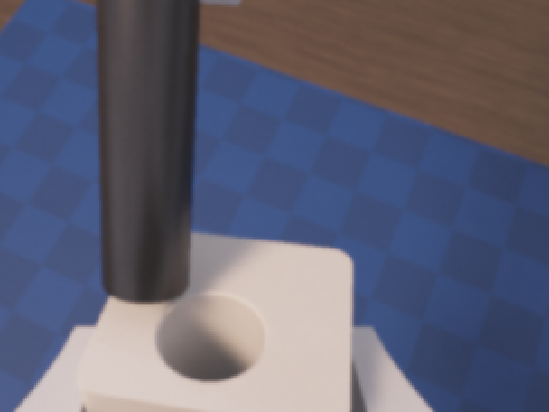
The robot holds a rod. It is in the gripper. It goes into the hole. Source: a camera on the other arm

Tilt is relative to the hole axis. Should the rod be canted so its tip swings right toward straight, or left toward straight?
Right
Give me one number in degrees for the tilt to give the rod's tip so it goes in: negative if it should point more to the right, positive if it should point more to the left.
-6.3°
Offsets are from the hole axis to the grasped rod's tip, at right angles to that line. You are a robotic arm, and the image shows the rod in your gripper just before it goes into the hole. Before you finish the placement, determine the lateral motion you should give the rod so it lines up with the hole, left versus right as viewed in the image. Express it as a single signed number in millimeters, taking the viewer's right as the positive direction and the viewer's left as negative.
+12.6 mm
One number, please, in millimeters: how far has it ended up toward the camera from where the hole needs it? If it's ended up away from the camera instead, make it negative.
-13.1 mm
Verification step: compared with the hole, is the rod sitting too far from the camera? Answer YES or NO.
YES
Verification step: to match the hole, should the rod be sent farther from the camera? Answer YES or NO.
NO
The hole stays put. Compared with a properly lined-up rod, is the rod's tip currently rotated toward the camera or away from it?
The tip is rotated 17.8° toward the camera.
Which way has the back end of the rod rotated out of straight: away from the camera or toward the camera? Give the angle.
Away from the camera, 17.8°
